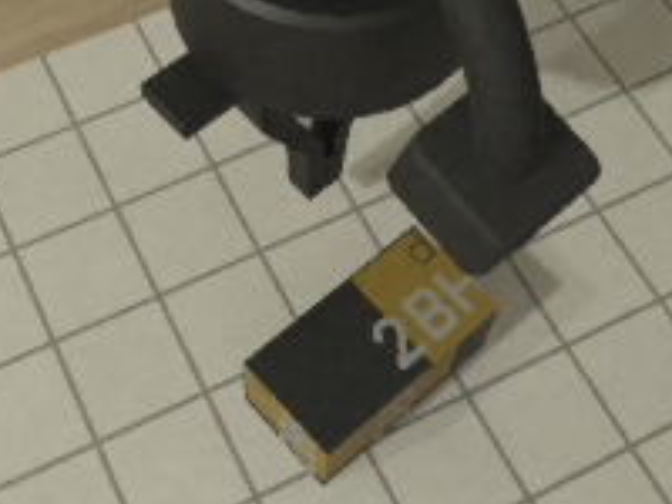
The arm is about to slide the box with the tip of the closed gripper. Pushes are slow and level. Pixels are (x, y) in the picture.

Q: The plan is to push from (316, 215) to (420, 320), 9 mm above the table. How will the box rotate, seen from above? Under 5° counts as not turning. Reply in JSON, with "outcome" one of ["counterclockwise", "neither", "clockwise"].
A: {"outcome": "clockwise"}
